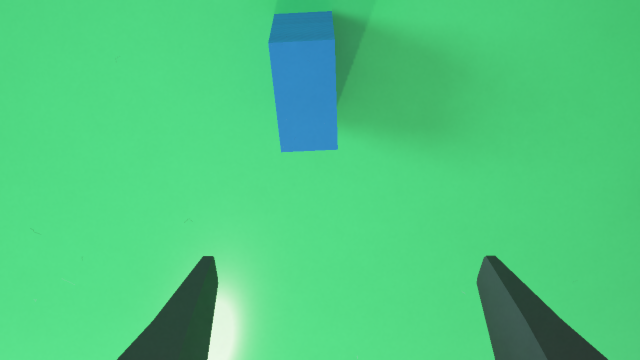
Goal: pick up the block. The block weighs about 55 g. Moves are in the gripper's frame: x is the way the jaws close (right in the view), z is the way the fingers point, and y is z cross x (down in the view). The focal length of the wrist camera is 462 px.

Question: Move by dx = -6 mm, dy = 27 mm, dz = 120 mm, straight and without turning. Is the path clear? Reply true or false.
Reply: true

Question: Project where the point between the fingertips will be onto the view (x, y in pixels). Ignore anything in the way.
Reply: (321, 137)

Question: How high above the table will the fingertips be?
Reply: 11 mm

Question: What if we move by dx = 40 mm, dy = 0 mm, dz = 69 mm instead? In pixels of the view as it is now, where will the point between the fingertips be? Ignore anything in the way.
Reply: (431, 147)

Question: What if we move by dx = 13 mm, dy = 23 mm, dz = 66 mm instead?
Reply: (365, 194)

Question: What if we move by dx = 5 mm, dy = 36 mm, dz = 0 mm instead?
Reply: (357, 335)

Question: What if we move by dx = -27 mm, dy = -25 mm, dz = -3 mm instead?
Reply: (254, 215)

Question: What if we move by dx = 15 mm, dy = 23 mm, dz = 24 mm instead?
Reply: (380, 262)

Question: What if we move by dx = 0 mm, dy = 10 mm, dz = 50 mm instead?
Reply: (341, 192)

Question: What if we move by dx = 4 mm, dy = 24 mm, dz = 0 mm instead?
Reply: (356, 316)
